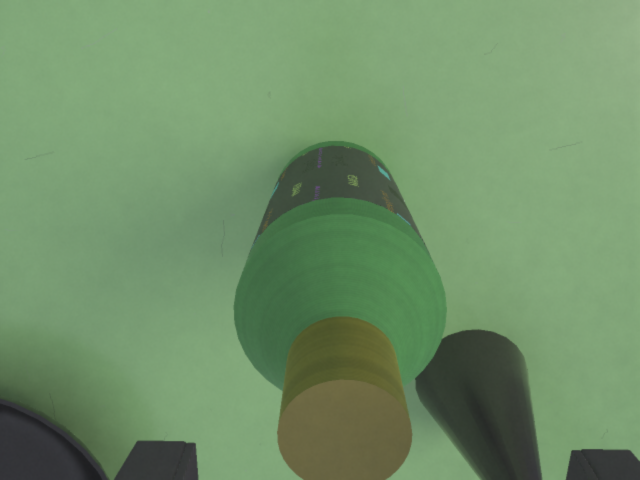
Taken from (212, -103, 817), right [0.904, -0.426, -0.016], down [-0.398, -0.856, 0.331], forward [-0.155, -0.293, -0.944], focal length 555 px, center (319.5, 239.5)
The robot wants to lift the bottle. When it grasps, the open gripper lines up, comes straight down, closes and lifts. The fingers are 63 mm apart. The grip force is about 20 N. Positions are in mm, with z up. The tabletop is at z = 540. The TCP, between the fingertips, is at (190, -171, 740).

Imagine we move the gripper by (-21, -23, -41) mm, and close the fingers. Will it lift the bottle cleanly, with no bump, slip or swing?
No.

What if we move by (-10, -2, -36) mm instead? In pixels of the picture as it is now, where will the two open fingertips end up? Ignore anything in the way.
(200, 383) and (465, 388)

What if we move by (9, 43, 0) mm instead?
(111, 240) and (539, 246)
